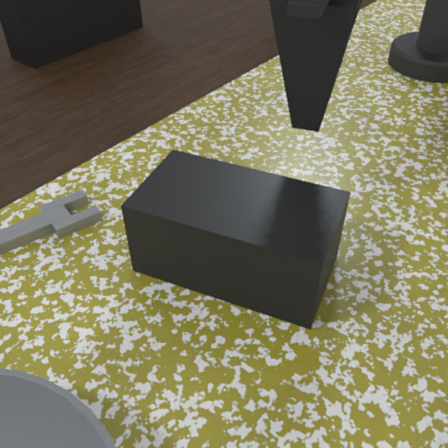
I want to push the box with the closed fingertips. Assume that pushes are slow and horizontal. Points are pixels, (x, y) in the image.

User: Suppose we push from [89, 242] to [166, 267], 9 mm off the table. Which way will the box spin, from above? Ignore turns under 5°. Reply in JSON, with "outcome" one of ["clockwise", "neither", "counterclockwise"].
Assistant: {"outcome": "counterclockwise"}
